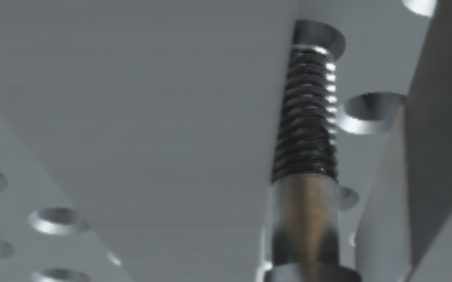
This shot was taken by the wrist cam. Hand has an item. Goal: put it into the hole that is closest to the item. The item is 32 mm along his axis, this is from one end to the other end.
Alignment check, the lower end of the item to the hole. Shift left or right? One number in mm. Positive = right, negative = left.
-0.2

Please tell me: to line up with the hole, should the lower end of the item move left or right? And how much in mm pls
Left, 0.2 mm

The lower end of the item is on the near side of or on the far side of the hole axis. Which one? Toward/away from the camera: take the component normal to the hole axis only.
Far side

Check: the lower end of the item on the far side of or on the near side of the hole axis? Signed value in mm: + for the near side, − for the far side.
-1.1
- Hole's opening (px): (298,47)
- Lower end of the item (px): (300,61)
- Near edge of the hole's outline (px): (298,26)
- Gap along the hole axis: 1.0 mm
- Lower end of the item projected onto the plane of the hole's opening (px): (300,53)
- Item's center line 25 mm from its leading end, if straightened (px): (305,267)
